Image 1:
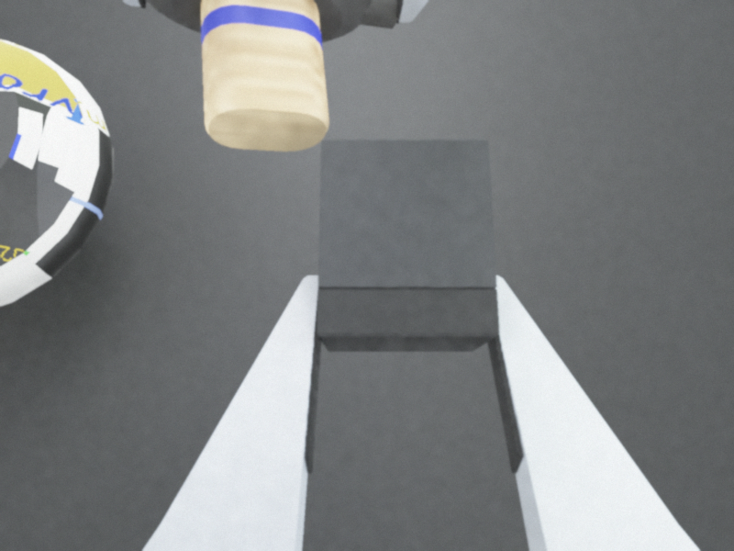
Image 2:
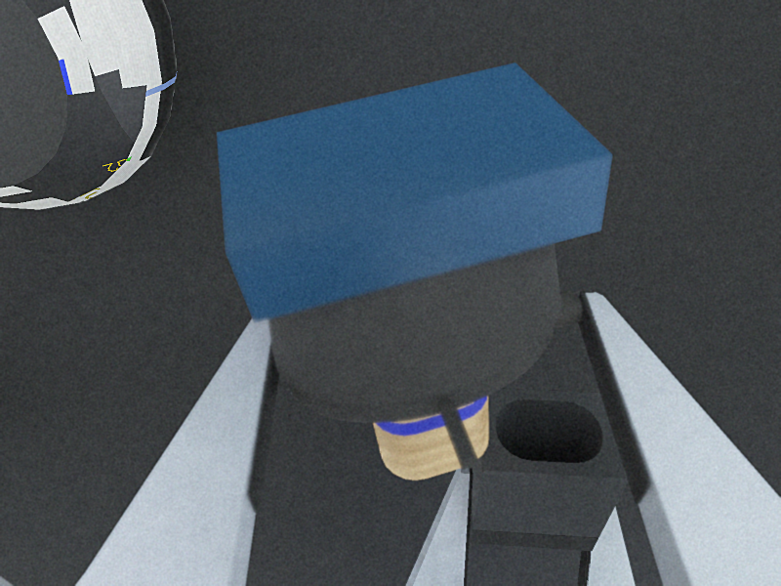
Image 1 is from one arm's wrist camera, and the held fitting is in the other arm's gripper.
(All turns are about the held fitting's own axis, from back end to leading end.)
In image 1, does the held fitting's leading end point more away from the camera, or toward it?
toward
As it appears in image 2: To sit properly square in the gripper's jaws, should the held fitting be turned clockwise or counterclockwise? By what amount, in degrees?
clockwise, 13°
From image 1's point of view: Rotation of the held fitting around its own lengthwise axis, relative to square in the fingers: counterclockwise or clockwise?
clockwise
